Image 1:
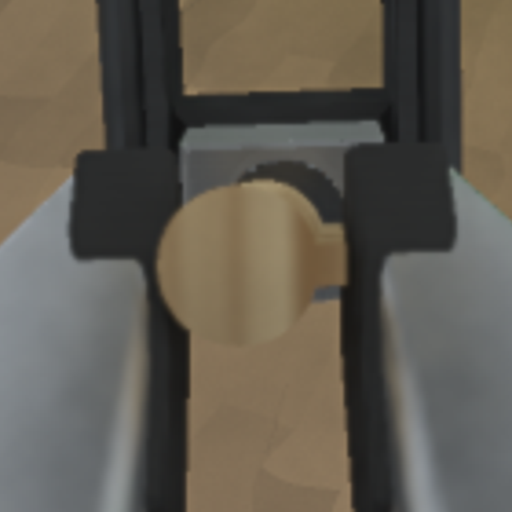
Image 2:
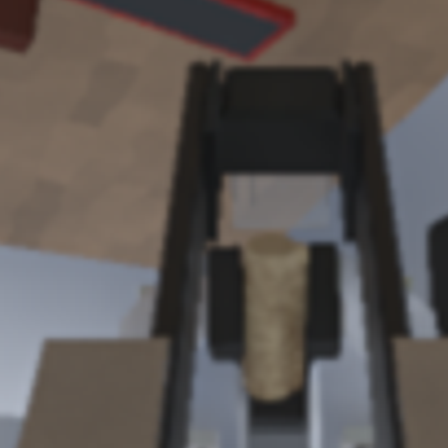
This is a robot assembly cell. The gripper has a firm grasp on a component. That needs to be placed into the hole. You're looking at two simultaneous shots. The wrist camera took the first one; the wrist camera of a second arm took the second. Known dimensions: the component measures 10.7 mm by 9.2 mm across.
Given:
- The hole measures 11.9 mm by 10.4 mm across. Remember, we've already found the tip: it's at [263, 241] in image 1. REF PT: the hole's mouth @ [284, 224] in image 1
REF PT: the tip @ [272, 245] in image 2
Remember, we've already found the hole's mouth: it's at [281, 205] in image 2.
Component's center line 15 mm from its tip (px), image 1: [252, 252]
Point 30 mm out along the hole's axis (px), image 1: [282, 322]
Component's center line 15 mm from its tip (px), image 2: [270, 318]
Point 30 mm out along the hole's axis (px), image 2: [281, 336]
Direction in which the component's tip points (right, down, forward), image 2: [0.02, -0.93, -0.37]
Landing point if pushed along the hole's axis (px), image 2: [272, 207]
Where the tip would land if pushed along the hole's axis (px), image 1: [265, 220]
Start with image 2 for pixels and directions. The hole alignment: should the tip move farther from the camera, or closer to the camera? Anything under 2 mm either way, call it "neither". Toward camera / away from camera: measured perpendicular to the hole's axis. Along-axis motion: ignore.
neither
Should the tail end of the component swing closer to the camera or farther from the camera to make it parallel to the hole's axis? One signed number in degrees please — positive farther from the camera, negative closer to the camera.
10
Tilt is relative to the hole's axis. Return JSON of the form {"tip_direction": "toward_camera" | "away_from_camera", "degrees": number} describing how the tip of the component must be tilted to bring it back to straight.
{"tip_direction": "toward_camera", "degrees": 10}
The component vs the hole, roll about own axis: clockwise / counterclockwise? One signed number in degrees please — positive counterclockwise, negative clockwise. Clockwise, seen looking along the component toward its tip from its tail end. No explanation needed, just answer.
-1
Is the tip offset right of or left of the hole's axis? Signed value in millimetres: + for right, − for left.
-1.6
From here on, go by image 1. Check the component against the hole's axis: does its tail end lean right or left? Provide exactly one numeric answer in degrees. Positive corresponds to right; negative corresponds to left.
-2
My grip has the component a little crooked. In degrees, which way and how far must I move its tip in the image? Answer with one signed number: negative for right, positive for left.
2°
